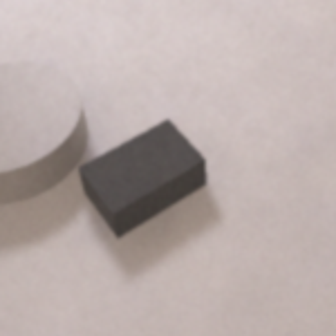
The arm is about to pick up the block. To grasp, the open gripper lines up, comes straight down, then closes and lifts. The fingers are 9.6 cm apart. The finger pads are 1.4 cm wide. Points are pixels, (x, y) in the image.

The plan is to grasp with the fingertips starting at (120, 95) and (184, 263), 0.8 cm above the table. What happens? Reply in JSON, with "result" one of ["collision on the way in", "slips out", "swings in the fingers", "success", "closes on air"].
{"result": "success"}
